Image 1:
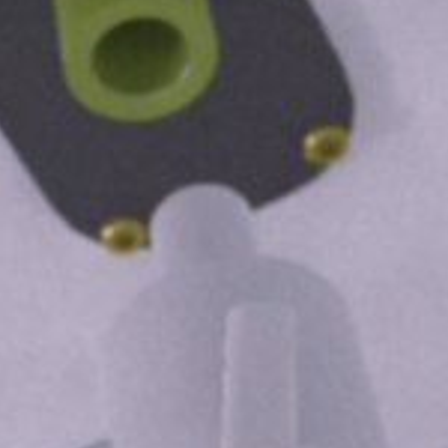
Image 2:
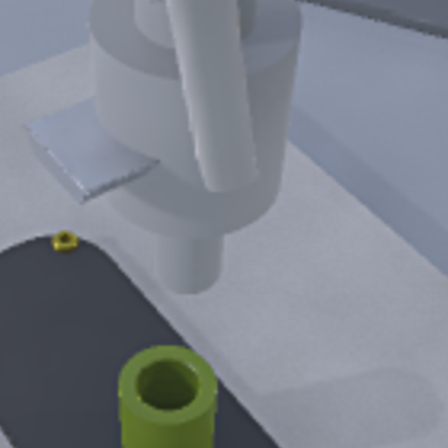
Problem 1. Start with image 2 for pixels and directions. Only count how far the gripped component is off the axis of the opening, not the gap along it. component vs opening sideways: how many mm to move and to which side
2.4 mm, left
